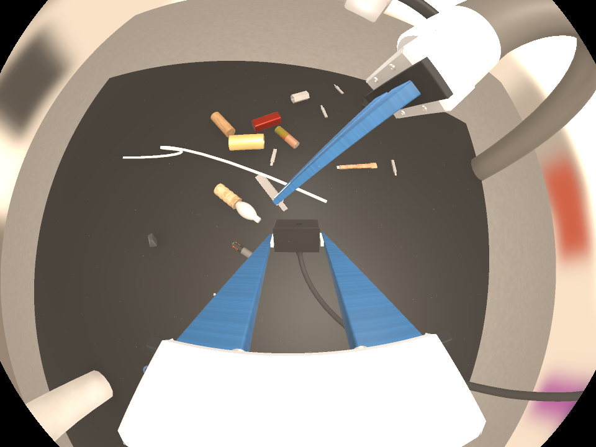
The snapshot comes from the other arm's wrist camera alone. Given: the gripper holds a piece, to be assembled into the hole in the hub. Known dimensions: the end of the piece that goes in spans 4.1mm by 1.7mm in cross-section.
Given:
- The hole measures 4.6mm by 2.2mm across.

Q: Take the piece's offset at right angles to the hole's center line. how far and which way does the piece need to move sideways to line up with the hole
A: 9.8 mm right
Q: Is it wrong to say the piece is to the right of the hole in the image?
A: Yes
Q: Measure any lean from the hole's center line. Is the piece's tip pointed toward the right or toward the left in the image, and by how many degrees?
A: Toward the right, 34°
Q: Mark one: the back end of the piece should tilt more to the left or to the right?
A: right
